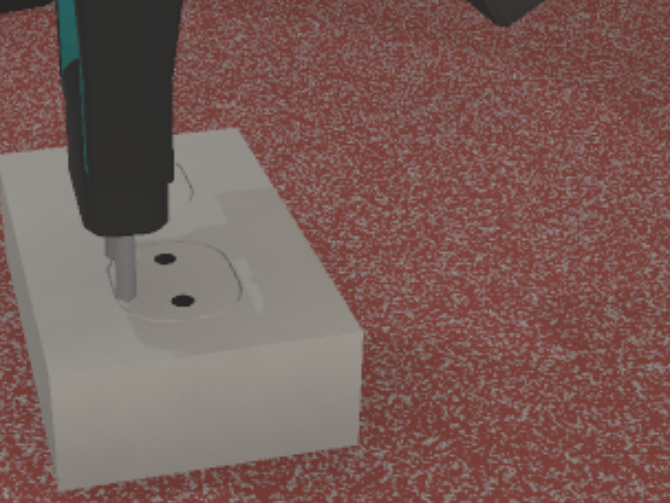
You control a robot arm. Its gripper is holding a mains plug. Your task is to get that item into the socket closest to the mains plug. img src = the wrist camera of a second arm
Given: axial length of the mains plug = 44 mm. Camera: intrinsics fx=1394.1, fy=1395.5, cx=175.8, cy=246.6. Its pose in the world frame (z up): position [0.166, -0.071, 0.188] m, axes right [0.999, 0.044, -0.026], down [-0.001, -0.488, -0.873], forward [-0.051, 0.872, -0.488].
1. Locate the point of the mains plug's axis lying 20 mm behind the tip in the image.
(117, 193)
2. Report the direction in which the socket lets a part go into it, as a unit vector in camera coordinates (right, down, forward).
[0.03, 0.87, 0.49]
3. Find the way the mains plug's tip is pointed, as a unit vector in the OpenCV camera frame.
[0.02, 0.89, 0.46]
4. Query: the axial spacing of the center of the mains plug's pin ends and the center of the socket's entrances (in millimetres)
4.5 mm
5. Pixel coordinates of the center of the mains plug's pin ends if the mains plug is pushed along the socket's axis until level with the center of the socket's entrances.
(121, 293)
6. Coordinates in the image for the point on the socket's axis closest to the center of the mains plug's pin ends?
(173, 261)
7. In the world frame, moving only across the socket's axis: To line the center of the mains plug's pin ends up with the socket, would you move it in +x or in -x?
+x
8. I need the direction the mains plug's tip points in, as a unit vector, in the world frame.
[-0.01, -0.03, -1.00]
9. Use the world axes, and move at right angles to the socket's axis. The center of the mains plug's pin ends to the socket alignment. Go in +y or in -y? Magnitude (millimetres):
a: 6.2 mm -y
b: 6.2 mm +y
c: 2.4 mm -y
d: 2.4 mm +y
b
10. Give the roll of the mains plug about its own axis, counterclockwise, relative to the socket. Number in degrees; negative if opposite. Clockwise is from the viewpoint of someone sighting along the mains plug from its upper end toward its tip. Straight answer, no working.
-2.2
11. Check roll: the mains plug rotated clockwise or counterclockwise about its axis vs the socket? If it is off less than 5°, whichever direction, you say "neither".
neither
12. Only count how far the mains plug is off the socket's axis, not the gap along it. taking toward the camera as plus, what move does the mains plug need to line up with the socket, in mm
-5.2 mm
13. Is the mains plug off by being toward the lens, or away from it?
Toward the lens, 5.2 mm.
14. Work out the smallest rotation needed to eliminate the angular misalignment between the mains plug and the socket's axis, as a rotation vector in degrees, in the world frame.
[2, 0, 0]
